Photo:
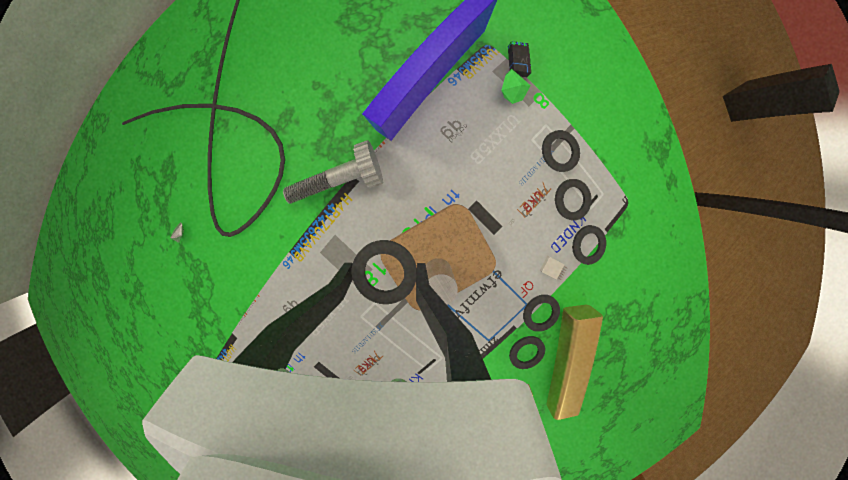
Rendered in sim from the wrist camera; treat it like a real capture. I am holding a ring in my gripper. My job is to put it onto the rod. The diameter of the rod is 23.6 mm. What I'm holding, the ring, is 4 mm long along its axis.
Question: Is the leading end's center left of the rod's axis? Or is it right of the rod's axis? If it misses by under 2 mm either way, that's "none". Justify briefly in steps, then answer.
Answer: Leading end at (384, 271), rod at (440, 290)
Gap along the axis ≈ 23.7 mm
Pushed straight on, it lands at (389, 262)
Its miss has a component of 54.4 px left
Scale that way ≈ 1.45 px/mm
Offset = 54.4 / 1.45 = 37.5 mm
Answer: Left
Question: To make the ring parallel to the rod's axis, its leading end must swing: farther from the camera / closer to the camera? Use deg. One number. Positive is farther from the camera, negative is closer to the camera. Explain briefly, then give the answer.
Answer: Leading end at (384, 271)
10 mm back along its center line: (382, 276)
If it were straight, that would be at (382, 276)
The difference has a component of 0.0 px farther from the camera
At about 1.65 px/mm, that's 0.0 / 1.65 = 0.0 mm
Its tail end leans asin(0.0 / 10) = 0° that way
Answer: 0
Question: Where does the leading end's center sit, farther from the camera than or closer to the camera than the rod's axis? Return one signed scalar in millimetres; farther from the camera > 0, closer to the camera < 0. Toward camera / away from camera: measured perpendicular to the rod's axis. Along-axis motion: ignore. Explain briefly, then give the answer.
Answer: Leading end at (384, 271), rod at (440, 290)
Gap along the axis ≈ 23.7 mm
Pushed straight on, it lands at (389, 262)
Its miss has a component of 23.4 px closer to the camera
Scale that way ≈ 1.38 px/mm
Offset = 23.4 / 1.38 = 17.0 mm
Answer: -17.0
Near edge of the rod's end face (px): (442, 274)
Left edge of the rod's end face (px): (424, 288)
